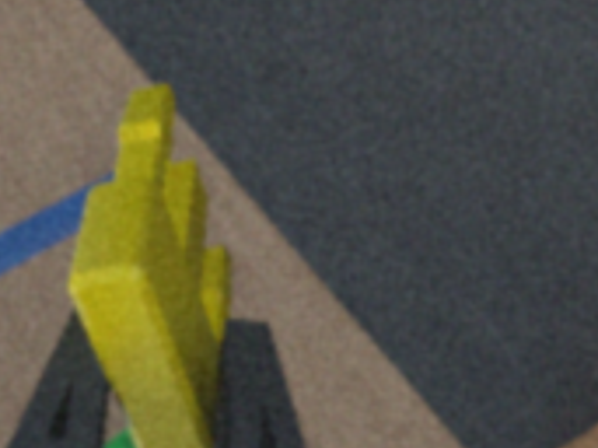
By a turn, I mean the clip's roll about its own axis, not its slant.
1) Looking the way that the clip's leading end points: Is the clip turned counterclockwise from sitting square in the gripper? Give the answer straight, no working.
yes

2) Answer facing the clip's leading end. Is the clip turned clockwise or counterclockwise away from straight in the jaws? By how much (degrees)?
clockwise, 22.9°

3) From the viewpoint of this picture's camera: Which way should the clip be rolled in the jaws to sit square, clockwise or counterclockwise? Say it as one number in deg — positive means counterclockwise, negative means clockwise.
-22.9
